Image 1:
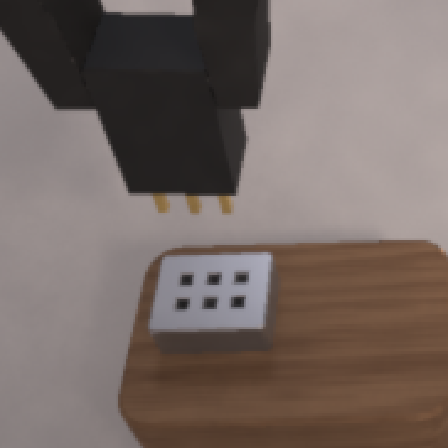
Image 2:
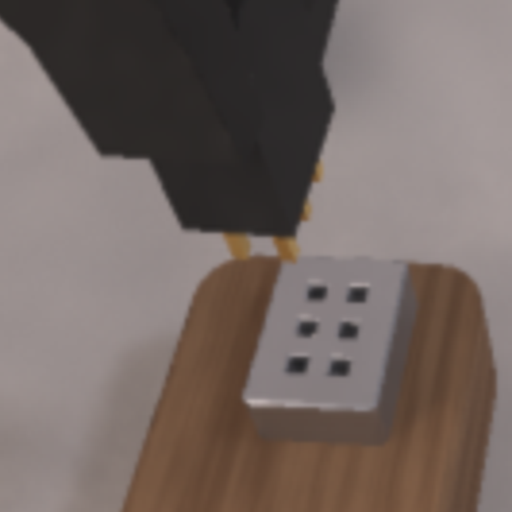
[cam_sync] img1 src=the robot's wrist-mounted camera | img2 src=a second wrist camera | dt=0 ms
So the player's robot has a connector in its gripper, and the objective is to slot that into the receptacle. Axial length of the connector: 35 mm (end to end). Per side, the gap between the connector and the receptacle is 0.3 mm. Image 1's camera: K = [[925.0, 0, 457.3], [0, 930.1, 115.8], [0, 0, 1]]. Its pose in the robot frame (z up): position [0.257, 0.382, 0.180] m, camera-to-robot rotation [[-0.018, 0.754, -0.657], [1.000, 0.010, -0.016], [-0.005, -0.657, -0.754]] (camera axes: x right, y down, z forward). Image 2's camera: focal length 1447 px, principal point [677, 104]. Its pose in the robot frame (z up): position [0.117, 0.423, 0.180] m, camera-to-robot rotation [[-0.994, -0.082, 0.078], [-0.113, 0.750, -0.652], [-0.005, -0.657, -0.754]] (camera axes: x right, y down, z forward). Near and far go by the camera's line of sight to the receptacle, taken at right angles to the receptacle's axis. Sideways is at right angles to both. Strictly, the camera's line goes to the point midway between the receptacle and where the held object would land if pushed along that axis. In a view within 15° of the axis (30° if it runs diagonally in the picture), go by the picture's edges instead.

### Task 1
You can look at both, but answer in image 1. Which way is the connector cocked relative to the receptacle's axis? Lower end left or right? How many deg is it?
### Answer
2 deg left
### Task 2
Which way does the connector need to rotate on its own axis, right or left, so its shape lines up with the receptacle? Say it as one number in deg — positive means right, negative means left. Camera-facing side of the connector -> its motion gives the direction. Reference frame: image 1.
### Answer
+2
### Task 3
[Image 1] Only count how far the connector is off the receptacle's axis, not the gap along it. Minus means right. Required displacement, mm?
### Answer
4 mm
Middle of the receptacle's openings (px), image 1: [211, 290]
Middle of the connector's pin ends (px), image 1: [198, 196]
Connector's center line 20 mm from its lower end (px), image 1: [174, 115]
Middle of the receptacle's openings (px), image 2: [327, 327]
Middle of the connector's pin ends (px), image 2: [279, 213]
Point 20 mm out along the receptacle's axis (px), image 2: [293, 229]
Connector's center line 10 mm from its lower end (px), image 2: [257, 155]
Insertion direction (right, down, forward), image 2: [0.01, 0.66, 0.75]
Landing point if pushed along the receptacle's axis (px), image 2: [328, 353]
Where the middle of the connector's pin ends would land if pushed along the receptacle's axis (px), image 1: [231, 285]
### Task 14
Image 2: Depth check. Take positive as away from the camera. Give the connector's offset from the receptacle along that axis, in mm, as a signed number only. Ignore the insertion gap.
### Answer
-3
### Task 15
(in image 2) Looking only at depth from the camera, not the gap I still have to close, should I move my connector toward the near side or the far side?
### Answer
Toward the far side.
